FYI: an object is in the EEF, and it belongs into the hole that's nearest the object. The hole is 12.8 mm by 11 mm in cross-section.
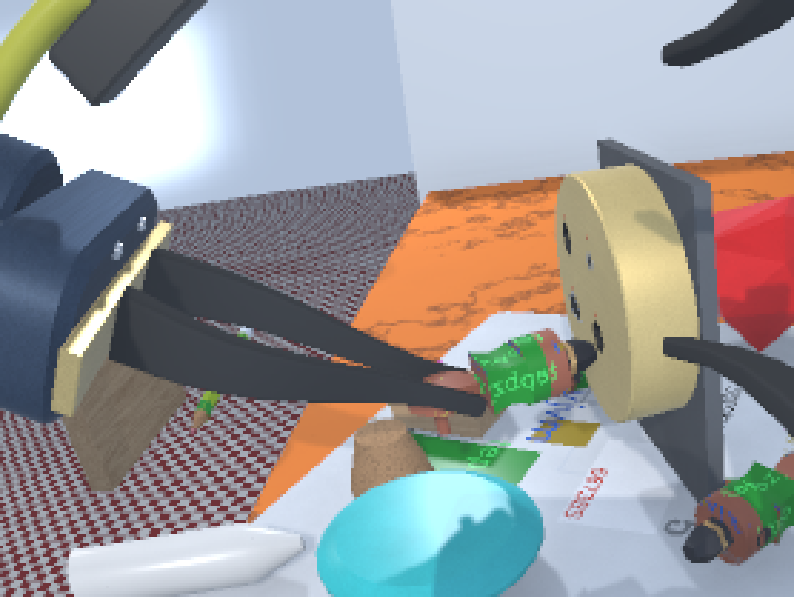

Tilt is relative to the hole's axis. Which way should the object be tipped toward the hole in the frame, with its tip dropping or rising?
dropping
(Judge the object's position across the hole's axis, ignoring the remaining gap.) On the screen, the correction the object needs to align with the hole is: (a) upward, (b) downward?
(a) upward
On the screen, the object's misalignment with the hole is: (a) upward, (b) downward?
(b) downward
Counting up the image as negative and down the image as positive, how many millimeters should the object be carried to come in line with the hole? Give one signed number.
-4.2 mm
